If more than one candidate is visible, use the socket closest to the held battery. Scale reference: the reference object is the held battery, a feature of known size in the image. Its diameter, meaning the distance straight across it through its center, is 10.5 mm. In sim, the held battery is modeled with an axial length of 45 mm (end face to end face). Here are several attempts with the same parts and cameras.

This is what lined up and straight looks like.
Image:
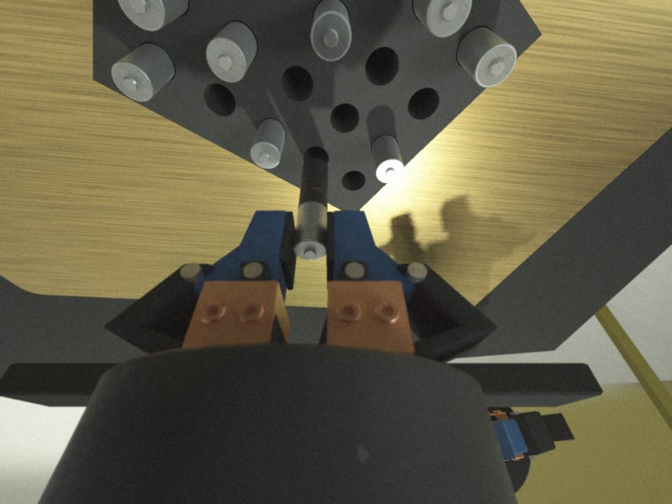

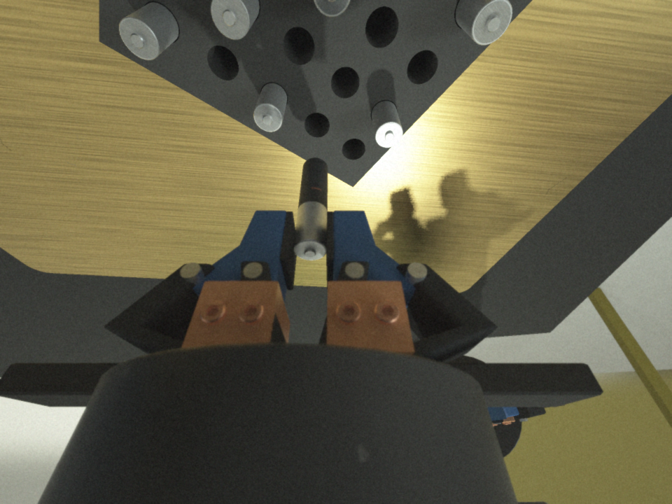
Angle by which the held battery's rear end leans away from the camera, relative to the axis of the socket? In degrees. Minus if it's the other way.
-2

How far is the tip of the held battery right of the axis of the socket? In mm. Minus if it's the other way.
0.5

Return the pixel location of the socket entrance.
(317, 125)

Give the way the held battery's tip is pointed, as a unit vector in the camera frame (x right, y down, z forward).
[0.00, -0.78, 0.63]
